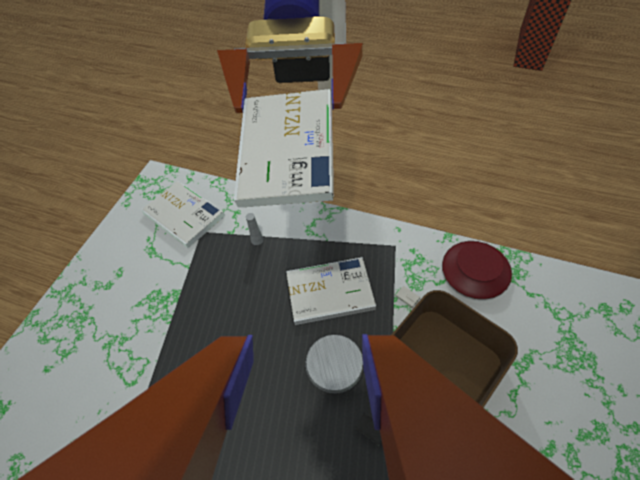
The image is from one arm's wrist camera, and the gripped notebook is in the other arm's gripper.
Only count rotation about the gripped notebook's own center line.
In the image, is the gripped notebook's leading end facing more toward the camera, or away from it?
toward
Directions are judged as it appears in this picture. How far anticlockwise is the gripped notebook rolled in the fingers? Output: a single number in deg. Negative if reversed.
5
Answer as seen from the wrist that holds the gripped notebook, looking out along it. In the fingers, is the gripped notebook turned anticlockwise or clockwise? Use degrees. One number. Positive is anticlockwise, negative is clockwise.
-5
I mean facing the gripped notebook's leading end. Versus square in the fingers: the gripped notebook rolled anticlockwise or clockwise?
anticlockwise
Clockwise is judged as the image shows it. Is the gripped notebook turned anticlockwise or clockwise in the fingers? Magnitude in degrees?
5° anticlockwise
